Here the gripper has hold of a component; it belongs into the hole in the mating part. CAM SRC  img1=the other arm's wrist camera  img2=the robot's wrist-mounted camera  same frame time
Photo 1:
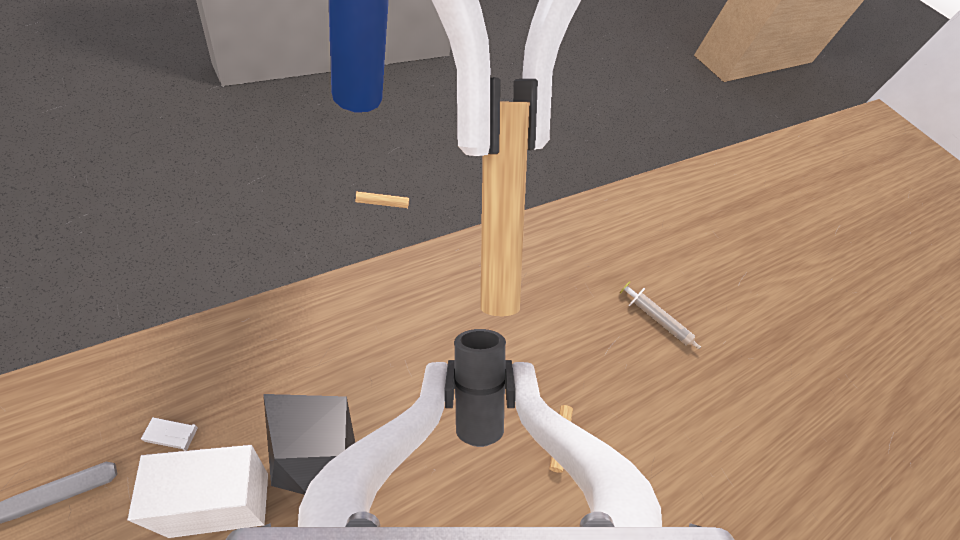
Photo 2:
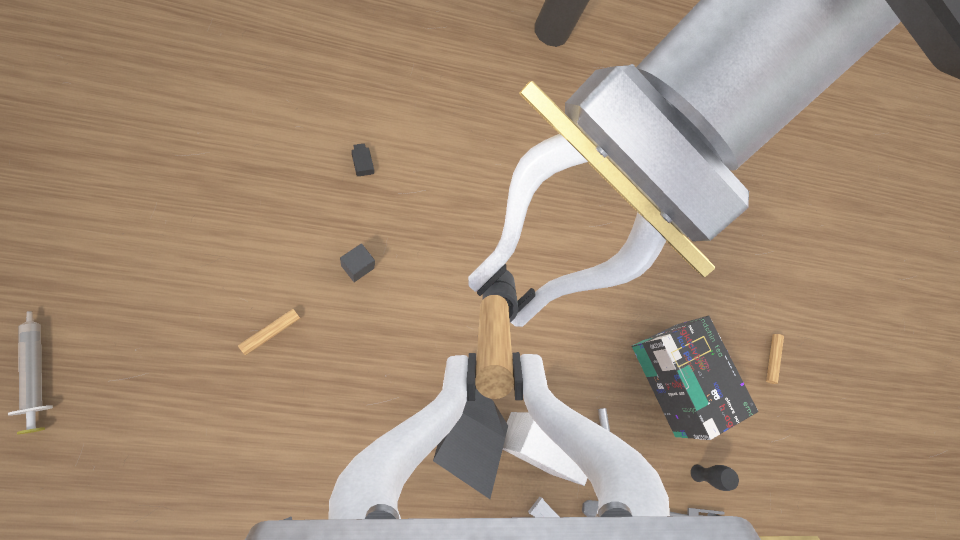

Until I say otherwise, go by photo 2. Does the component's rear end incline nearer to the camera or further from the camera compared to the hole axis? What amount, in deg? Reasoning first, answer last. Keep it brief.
If it were straight, the component would be seen about 23° from end-on
It's seen about 23° from end-on
Its rear end leans 23 - 23 = 0°
Final answer: 0 deg
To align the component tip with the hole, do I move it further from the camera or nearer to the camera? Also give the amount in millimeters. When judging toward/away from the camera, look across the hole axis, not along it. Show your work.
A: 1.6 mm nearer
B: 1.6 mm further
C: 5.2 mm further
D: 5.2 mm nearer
Photo 2: tip at [494, 308], hole at [500, 309]
Photo 1: tip at [500, 307], hole at [480, 339]
Let g be the gap along the axis, d the offset away from photo 2's camera, and s the offset to the right in photo 2
s ≈ -2.3 mm
In photo 2 it looks -0.6 mm out along the axis: 0.4 g + 0.92 d + 0.01 s = -0.6
In photo 1 it looks 8.5 mm out along the axis: 0.89 g + 0.32 d - 0.33 s = 8.5
Solving: g = 10.6 mm, d = -5.2 mm
Final answer: C
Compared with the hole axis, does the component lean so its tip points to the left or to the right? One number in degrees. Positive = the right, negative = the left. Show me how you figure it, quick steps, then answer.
Tip at [494, 308]
50 mm back along its center line: [494, 377]
If it were straight, that would be at [496, 379]
The difference has a component of 1.6 px to the left
At about 3.58 px/mm, that's 1.6 / 3.58 = 0.4 mm
Its rear end leans asin(0.4 / 50) = 0° that way
Final answer: 0
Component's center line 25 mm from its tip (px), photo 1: [502, 216]
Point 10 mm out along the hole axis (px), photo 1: [480, 306]
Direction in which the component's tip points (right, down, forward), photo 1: [-0.01, 0.94, 0.34]
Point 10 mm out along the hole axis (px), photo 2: [500, 319]
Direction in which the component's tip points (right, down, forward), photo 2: [0.03, -0.32, 0.95]
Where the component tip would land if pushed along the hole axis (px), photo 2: [493, 297]
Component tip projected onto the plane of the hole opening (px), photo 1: [499, 343]
